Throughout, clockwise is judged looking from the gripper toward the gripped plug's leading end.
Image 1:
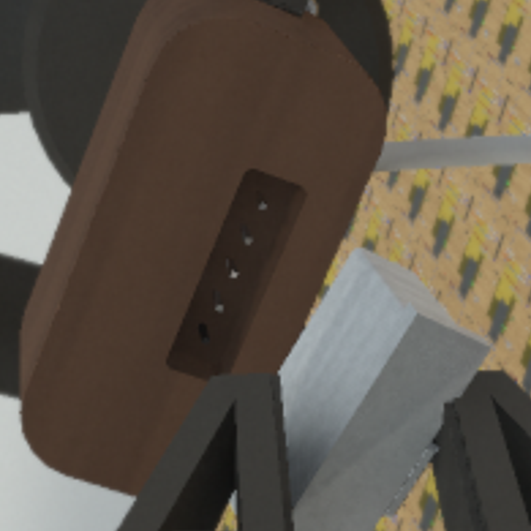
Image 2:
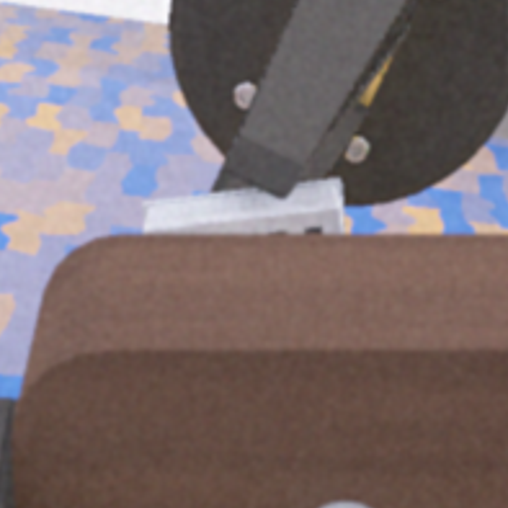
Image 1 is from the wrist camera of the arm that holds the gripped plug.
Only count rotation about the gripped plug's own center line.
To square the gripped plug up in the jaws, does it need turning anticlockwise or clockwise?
Anticlockwise
